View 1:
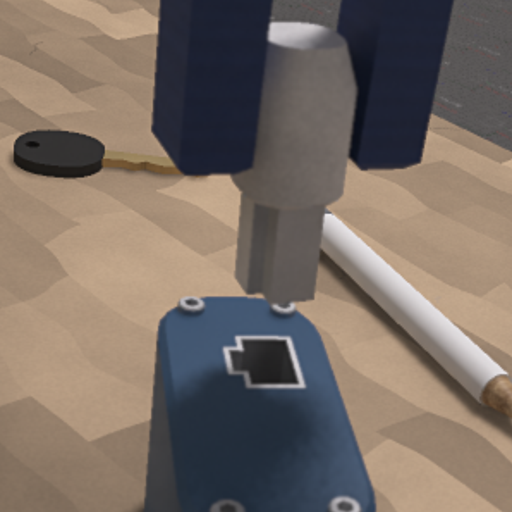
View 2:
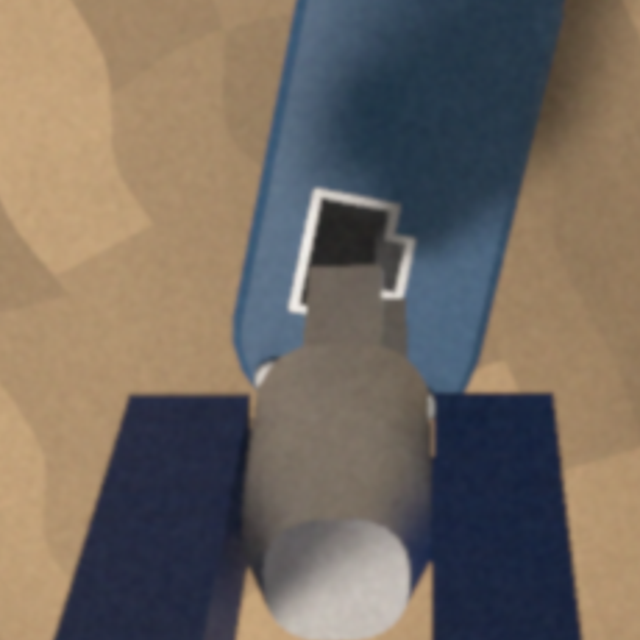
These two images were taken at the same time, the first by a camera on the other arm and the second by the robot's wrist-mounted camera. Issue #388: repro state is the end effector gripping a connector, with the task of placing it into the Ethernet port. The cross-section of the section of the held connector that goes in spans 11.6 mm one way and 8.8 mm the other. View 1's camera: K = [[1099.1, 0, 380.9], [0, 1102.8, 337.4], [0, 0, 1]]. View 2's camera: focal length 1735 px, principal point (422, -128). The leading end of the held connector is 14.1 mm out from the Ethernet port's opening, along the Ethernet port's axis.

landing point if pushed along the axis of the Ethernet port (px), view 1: (265, 365)
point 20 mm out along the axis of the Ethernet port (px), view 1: (286, 243)
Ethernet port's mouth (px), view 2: (344, 257)
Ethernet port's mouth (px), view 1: (269, 361)
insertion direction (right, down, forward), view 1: [-0.17, 0.84, 0.52]
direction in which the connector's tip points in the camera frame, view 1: [-0.14, 0.84, 0.52]

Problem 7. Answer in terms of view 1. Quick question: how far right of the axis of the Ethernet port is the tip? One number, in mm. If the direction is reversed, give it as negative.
-0.5
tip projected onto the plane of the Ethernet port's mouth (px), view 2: (354, 249)

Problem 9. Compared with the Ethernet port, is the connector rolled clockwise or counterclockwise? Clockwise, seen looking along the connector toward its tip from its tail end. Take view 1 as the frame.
counterclockwise

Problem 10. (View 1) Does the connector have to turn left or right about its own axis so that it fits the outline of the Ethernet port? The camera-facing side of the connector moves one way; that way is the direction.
left
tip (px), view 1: (276, 283)
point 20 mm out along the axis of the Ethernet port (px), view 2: (332, 364)

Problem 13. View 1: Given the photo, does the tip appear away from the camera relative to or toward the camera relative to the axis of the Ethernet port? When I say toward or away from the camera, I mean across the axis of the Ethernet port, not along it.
toward

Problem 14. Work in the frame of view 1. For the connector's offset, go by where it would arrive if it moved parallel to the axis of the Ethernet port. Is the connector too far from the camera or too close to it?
Too close to the camera, by 1.2 mm.
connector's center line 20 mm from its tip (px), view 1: (290, 152)

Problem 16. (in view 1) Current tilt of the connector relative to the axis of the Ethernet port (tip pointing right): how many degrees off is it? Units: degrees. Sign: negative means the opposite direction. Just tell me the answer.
1.8
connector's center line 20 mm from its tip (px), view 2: (341, 451)
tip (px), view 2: (347, 321)

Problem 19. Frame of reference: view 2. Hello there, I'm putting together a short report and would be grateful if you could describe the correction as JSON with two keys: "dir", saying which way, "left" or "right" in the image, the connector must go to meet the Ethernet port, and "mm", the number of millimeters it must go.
{"dir": "left", "mm": 0.9}

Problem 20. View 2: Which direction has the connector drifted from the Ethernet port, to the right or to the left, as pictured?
It has drifted to the right.
